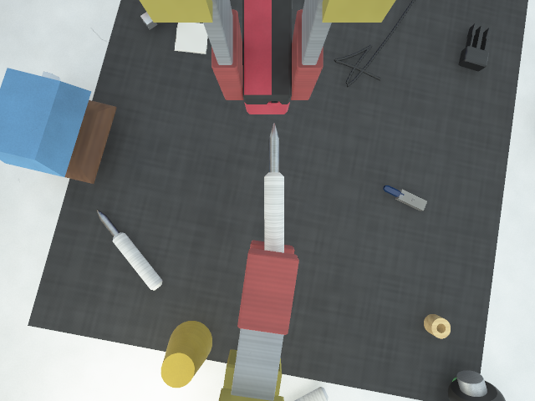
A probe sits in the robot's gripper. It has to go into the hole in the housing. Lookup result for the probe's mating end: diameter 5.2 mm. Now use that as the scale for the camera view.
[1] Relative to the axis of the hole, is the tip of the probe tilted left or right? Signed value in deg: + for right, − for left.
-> 0

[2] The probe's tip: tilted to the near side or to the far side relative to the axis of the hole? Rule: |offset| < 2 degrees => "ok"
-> ok
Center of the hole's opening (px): (274, 103)
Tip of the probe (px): (274, 123)
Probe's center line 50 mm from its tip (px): (274, 223)
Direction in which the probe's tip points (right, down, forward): [0.00, -1.00, -0.03]
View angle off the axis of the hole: 73 degrees
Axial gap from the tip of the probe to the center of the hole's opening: 10 mm
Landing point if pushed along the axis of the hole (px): (274, 103)
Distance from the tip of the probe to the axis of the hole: 0 mm
